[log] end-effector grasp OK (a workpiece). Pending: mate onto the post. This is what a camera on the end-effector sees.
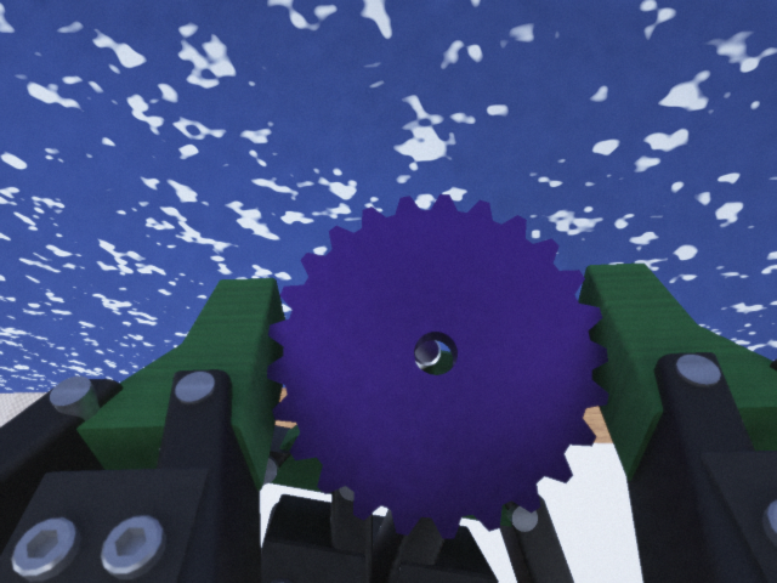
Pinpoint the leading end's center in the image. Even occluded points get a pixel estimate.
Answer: (433, 359)

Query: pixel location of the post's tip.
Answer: (426, 350)

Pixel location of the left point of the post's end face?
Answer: (414, 349)

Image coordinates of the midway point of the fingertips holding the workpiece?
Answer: (429, 307)

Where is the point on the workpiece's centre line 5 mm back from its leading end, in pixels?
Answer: (434, 356)

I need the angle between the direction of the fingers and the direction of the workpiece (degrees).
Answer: 54

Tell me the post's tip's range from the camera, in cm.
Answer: 9.0 cm

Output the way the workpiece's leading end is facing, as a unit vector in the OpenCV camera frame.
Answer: [0.04, 0.24, 0.97]

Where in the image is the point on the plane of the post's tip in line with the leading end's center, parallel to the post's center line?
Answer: (428, 362)

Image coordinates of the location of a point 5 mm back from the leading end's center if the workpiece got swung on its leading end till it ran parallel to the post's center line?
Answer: (439, 356)

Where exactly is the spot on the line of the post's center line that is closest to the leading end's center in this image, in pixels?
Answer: (431, 346)

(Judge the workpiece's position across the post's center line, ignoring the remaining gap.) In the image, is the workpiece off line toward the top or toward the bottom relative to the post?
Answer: Toward the bottom

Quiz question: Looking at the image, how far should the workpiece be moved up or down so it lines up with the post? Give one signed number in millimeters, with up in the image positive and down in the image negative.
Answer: +2.1 mm

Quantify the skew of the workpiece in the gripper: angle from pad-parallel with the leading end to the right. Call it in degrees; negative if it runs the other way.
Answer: 0

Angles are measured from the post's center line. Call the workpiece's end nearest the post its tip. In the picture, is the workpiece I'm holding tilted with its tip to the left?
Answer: No

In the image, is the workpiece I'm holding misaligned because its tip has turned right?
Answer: Yes

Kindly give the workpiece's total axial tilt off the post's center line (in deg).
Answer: 9
